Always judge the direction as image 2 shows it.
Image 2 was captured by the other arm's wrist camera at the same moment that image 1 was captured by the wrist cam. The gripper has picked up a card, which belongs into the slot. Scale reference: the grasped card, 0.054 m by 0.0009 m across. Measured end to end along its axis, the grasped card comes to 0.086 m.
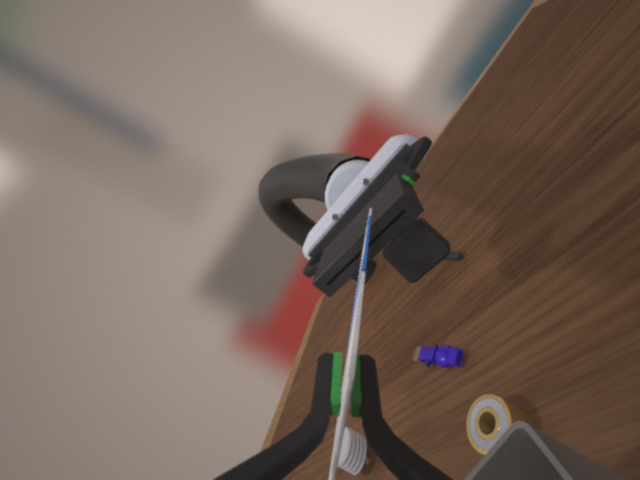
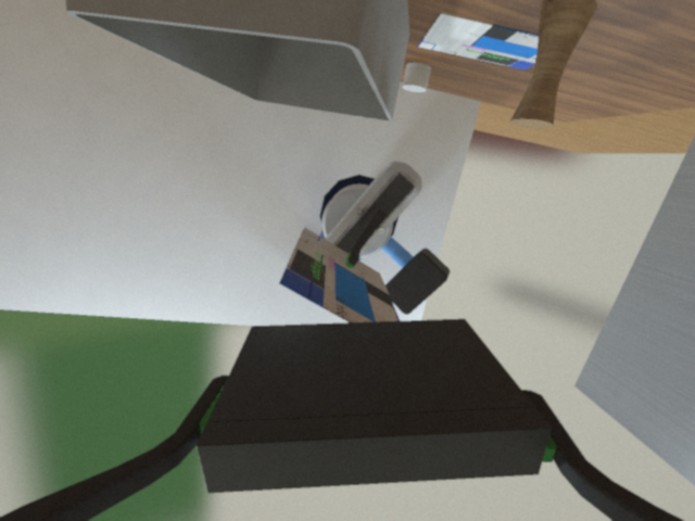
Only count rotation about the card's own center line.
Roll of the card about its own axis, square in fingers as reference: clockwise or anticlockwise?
anticlockwise
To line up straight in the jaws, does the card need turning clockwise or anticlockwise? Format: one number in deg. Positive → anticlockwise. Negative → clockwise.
-6
